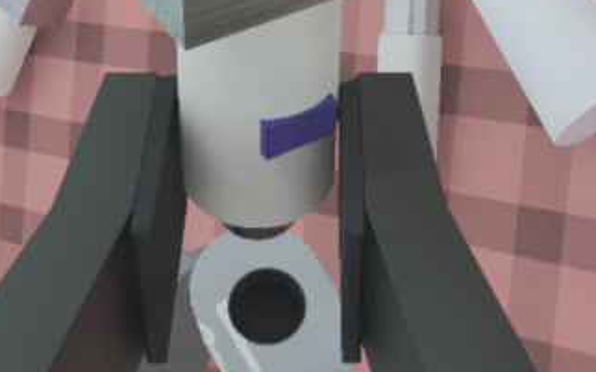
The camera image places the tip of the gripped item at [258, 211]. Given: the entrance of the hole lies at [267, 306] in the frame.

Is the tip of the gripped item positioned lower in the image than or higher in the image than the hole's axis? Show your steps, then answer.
Leading end at [258, 211], hole at [267, 306]
Gap along the axis ≈ 25.0 mm
Pushed straight in, it lands at [262, 267]
Its miss has a component of 38.3 px up in the image
Scale that way ≈ 7.06 px/mm
Offset = 38.3 / 7.06 = 5.4 mm
=> Higher
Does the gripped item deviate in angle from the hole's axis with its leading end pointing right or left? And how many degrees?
1° left
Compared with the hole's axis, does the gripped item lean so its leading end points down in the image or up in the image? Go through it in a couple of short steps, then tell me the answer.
Leading end at [258, 211]
30 mm back along its center line: [259, 11]
If it were straight, that would be at [249, 115]
The difference has a component of 116.2 px up in the image
At about 8.95 px/mm, that's 116.2 / 8.95 = 13.0 mm
Its tail end leans asin(13.0 / 30) = 26° that way, so its leading end points down in the image
=> Down
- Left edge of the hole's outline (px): [230, 305]
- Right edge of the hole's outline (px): [304, 306]
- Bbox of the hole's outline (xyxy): [230, 270, 304, 342]
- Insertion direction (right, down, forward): [-0.02, 0.40, 0.91]
